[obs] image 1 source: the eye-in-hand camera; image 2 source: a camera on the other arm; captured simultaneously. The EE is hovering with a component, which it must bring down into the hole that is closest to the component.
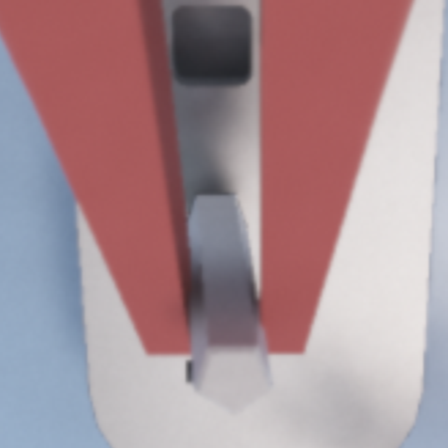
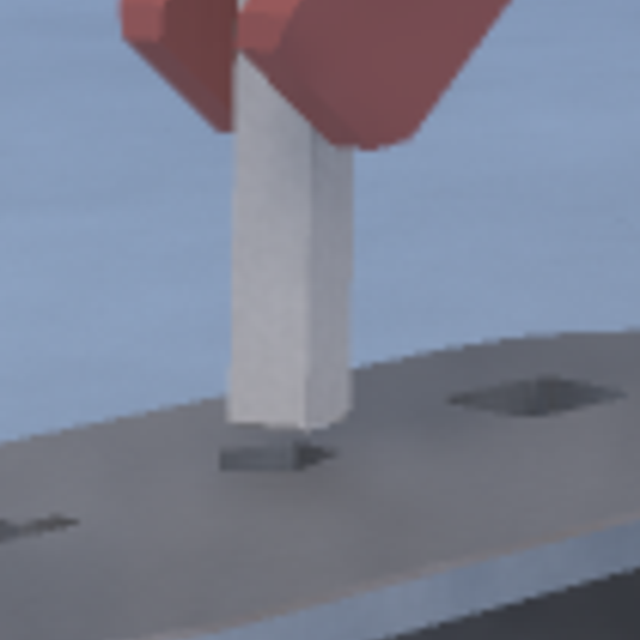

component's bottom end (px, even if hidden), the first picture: (216, 219)
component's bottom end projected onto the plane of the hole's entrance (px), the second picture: (284, 455)
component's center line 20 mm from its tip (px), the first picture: (222, 281)
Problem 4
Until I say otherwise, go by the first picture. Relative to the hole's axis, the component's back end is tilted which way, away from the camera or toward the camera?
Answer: toward
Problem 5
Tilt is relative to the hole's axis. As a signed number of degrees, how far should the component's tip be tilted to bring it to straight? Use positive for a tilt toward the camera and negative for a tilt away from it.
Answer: +3°
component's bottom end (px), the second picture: (282, 420)
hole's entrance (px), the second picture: (274, 457)
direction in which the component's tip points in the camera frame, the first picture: [-0.08, -0.45, 0.89]
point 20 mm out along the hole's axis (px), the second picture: (255, 121)
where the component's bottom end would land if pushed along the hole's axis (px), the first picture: (216, 212)
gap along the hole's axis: 2.1 mm
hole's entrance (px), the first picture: (216, 218)
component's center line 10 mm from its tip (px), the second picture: (286, 254)
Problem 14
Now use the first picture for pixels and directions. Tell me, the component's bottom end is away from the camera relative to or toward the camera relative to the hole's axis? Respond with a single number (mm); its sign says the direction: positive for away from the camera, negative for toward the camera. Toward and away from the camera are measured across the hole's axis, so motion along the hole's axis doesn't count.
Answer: -0.7
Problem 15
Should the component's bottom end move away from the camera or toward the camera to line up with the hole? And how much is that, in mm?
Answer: 0.7 mm away
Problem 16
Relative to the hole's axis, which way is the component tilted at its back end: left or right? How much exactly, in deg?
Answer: 3° right
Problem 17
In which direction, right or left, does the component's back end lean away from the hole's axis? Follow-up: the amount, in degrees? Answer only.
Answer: 3° right
